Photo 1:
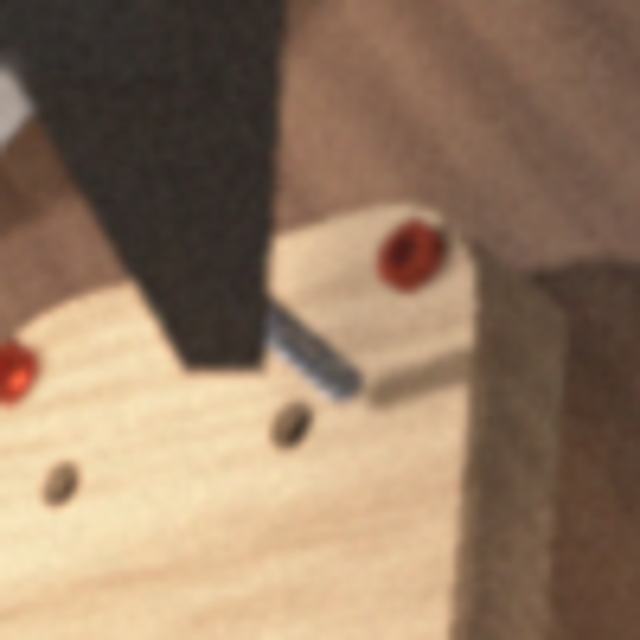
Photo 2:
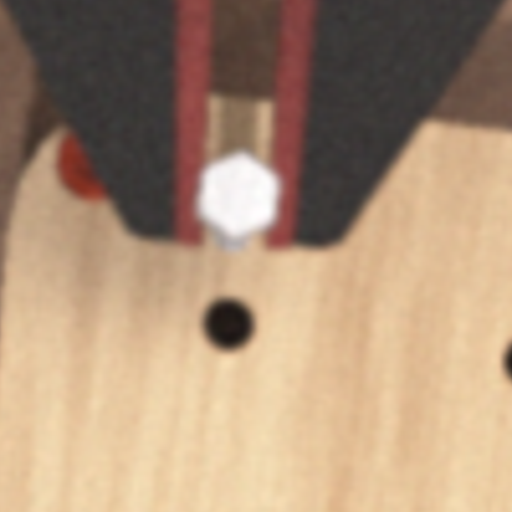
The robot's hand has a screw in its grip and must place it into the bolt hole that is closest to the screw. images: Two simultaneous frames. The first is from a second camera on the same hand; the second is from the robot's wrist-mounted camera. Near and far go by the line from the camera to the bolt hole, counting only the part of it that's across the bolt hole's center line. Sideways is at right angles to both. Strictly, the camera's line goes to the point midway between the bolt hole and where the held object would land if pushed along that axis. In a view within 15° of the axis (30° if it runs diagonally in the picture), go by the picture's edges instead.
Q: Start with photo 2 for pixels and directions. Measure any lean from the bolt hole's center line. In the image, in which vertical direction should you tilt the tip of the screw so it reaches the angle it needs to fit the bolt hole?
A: Up
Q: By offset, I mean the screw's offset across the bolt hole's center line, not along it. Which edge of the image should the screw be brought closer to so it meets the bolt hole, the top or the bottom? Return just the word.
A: bottom
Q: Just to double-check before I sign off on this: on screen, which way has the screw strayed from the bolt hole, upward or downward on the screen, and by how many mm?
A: Upward, 6.5 mm
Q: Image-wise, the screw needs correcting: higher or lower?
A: Lower
